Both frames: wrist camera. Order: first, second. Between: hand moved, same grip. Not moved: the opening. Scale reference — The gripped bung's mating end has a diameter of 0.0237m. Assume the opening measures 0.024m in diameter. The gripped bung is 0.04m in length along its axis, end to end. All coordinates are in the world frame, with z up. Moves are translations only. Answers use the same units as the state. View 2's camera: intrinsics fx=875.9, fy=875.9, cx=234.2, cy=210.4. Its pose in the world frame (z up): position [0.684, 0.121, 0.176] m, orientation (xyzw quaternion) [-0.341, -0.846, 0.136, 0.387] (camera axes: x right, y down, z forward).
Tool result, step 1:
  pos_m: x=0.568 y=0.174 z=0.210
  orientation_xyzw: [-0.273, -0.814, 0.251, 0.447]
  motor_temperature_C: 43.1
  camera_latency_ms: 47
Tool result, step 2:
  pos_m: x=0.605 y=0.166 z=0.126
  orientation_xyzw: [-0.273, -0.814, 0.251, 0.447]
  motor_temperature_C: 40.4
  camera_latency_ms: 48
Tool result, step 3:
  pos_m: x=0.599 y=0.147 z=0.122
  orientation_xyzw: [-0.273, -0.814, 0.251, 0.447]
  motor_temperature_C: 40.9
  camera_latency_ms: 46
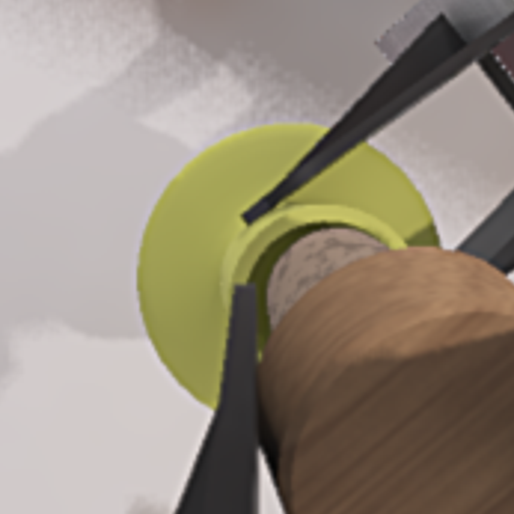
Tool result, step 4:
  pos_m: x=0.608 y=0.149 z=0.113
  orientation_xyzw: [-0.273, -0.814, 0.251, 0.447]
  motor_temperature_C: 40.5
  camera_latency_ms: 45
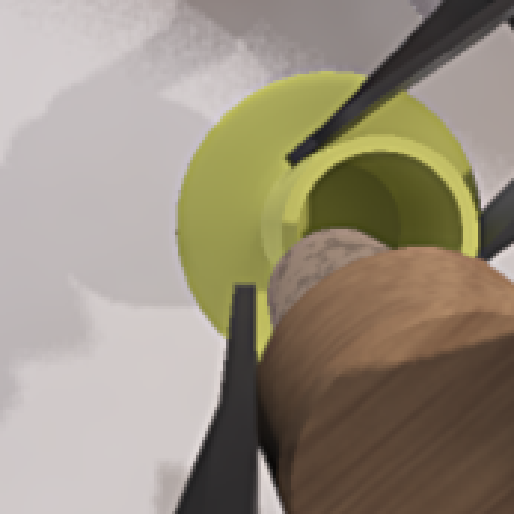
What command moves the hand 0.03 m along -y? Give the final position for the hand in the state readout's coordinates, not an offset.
x=0.608 y=0.119 z=0.113
